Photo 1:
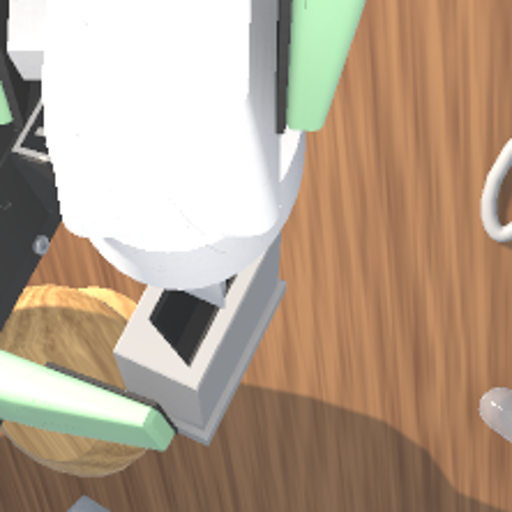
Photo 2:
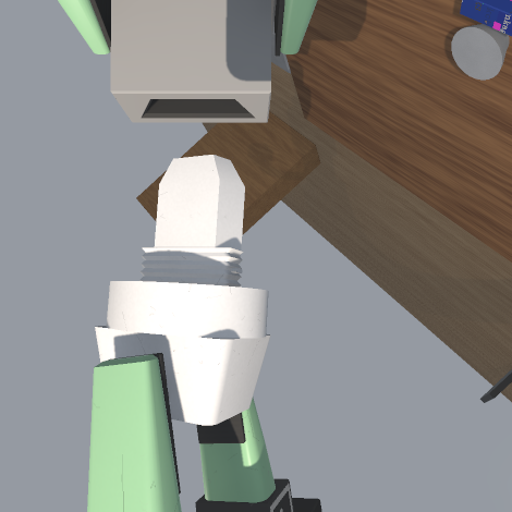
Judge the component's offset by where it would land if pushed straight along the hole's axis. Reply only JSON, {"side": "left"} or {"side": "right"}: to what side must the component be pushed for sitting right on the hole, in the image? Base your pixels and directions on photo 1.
{"side": "left"}
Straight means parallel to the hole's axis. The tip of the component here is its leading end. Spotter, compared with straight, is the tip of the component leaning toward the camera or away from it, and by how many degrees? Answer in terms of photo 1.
Away from the camera, 2°
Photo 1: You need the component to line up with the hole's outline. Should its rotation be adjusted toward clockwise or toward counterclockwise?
It should be adjusted toward clockwise.
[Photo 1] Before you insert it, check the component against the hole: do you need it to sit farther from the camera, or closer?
Farther
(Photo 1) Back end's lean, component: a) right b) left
b
